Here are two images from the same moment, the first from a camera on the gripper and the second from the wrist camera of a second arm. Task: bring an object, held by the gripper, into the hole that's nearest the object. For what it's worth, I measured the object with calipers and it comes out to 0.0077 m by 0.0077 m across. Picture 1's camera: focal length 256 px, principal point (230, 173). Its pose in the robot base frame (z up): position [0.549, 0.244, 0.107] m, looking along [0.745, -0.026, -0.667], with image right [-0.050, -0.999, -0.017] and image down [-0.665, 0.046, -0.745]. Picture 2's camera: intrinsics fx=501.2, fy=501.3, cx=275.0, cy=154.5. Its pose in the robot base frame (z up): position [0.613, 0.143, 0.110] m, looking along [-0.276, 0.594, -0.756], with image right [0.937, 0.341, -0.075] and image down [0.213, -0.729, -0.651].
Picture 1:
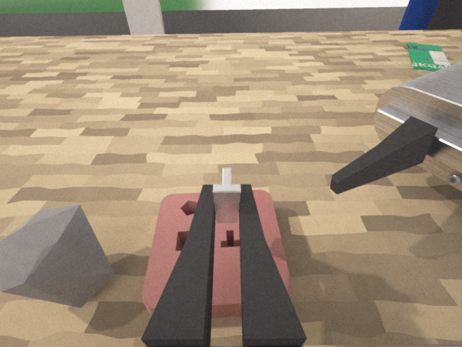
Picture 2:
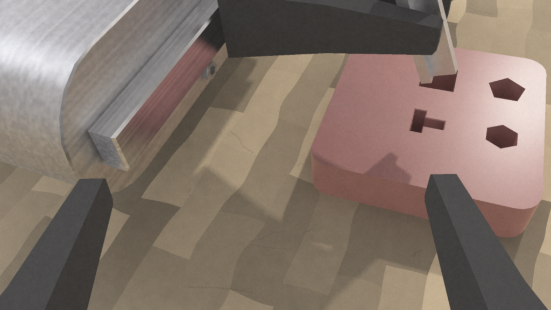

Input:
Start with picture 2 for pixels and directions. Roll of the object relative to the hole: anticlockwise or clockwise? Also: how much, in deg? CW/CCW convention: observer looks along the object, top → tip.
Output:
3 degrees clockwise

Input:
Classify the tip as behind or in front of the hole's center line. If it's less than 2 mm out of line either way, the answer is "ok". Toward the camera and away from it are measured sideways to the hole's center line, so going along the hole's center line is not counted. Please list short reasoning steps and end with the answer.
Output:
Picture 2: tip at (440, 72), hole at (428, 122)
Picture 1: tip at (226, 213), hole at (230, 238)
Let g be the gap along the axis, d the offset away from picture 2's camera, and s the offset to the right in picture 2
s ≈ 0.3 mm
In picture 2 it looks 12.2 mm out along the axis: 0.71 g + 0.7 d = 12.2
In picture 1 it looks -1.1 mm across the axis (right is positive): -1.0 d - 0.03 s = -1.1
Solving: g = 16.1 mm, d = 1.1 mm
=> ok
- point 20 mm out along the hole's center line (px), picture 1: (229, 207)
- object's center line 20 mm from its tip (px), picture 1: (226, 194)
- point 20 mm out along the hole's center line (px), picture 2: (441, 62)
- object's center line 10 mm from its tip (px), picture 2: (431, 39)
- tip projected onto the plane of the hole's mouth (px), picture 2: (430, 119)
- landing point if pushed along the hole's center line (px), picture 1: (227, 237)

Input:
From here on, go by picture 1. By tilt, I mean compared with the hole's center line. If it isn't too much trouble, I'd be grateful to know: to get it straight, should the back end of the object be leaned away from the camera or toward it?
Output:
Away

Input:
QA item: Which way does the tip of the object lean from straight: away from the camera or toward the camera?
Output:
The tip leans 21° away from the camera.

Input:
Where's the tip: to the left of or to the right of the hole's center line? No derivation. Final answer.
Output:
left

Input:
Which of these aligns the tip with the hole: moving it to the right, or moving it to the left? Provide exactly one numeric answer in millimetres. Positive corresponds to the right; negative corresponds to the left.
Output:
1.1
